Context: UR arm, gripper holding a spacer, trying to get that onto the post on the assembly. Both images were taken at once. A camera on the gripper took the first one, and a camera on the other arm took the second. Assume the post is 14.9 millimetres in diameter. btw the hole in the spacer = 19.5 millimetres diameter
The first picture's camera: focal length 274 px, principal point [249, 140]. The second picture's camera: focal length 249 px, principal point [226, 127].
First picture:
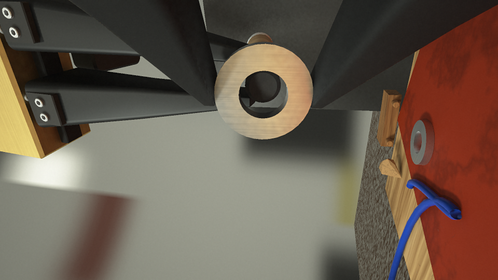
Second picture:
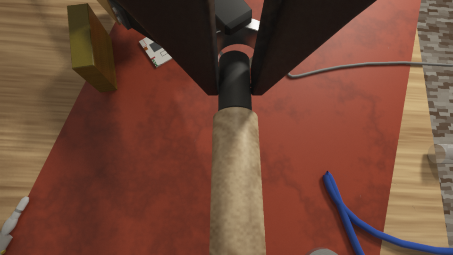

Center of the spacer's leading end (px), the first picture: [263, 90]
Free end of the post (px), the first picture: [262, 86]
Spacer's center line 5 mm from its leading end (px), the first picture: [263, 94]
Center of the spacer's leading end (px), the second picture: [237, 58]
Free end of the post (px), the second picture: [234, 58]
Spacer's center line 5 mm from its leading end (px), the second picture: [237, 50]
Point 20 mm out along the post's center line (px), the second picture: [233, 28]
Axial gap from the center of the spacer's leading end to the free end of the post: 0.2 mm
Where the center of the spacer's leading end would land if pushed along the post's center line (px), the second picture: [237, 58]
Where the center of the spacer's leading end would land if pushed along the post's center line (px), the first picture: [263, 90]
